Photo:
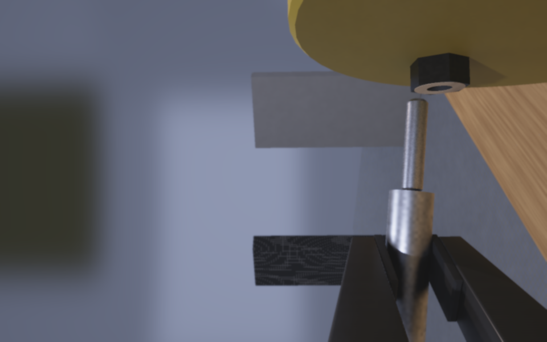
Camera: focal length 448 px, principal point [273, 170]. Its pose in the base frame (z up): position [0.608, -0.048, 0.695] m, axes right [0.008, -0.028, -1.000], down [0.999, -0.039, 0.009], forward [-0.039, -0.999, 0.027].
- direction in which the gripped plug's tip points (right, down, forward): [0.09, -0.99, 0.09]

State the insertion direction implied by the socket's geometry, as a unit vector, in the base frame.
[-1.00, -0.02, 0.00]
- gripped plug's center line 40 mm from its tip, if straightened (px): [423, 308]
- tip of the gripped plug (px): [417, 100]

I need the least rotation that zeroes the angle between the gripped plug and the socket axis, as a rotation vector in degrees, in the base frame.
[0, 6, -2]
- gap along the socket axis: 2 mm
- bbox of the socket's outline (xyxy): [426, 85, 452, 91]

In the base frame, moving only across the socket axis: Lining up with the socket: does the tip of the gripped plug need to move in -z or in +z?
-z
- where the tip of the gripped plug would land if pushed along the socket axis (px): [417, 88]

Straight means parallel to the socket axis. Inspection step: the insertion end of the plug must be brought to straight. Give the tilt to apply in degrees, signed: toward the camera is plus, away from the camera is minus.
3°

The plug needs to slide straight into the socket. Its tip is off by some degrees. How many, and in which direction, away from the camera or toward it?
3 degrees, away from the camera.

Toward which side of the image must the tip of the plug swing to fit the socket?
Left
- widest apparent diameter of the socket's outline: 26 px
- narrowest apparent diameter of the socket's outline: 5 px
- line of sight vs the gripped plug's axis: 75°
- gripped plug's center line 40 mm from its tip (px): [403, 308]
